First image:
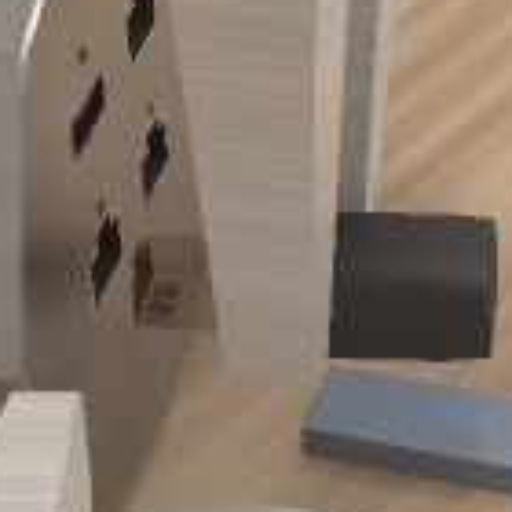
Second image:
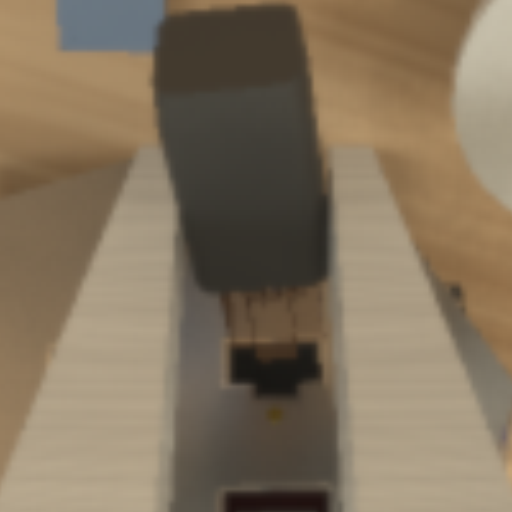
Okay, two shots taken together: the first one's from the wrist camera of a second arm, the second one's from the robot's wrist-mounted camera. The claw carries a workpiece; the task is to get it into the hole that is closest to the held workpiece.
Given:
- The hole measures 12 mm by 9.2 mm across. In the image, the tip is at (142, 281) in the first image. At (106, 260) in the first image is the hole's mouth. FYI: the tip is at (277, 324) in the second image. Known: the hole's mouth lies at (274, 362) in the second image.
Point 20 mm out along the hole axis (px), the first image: (256, 277)
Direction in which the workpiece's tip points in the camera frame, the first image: [-0.99, -0.03, 0.15]
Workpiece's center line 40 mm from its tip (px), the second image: (233, 87)
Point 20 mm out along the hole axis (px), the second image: (267, 254)
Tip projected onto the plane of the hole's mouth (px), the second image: (279, 349)
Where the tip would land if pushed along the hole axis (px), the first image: (106, 277)
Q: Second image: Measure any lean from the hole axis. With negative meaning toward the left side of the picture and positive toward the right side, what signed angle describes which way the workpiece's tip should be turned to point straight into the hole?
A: -4.3°
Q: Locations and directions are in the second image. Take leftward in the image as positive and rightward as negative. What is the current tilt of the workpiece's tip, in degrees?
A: -4.3°
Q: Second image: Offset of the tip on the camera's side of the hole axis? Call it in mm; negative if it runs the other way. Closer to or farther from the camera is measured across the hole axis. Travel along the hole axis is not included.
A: -2
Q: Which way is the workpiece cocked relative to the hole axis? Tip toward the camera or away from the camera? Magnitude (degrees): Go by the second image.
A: Away, 3.0 degrees
